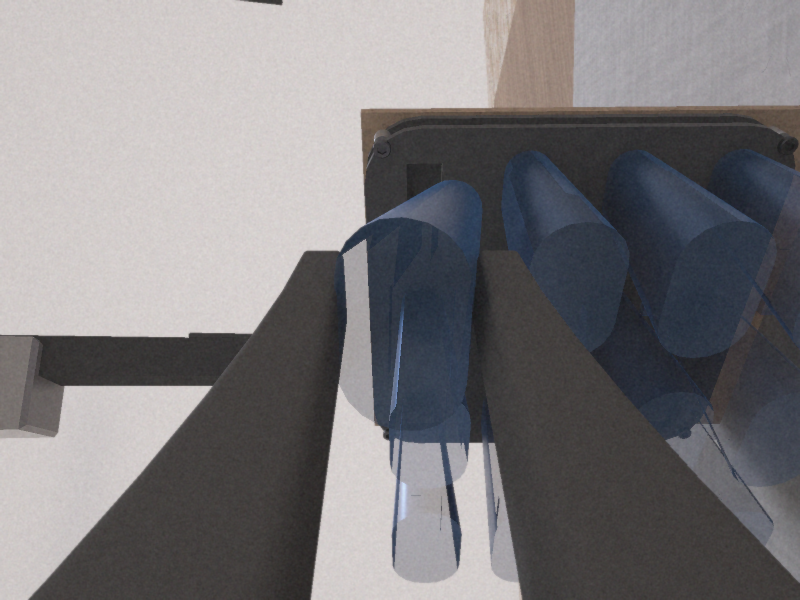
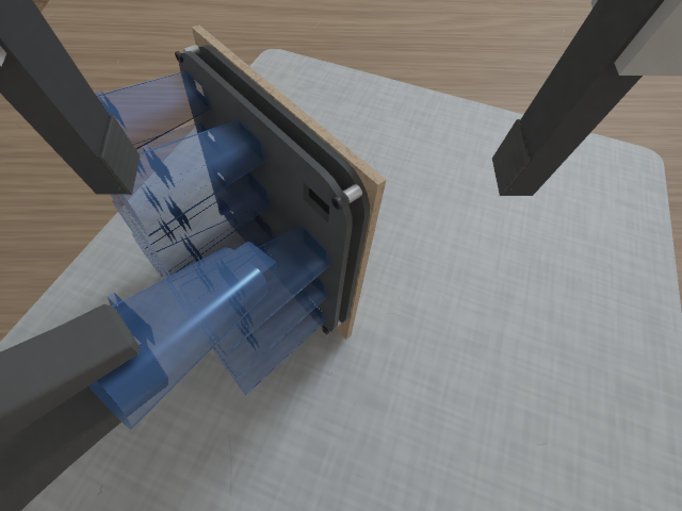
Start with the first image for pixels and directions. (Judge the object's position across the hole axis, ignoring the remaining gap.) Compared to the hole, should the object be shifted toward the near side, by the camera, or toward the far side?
Toward the far side, 3.3 mm.
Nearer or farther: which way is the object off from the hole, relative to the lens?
Nearer
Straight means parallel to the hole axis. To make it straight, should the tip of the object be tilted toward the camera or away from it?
The tip should be tilted 13° toward the camera.
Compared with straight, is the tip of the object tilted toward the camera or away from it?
The tip is tilted 13° away from the camera.
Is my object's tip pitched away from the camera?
Yes.
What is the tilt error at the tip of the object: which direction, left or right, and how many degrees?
Right, 10°
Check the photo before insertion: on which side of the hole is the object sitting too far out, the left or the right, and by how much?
The right, 7.5 mm
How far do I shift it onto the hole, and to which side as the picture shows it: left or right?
7.5 mm to the left
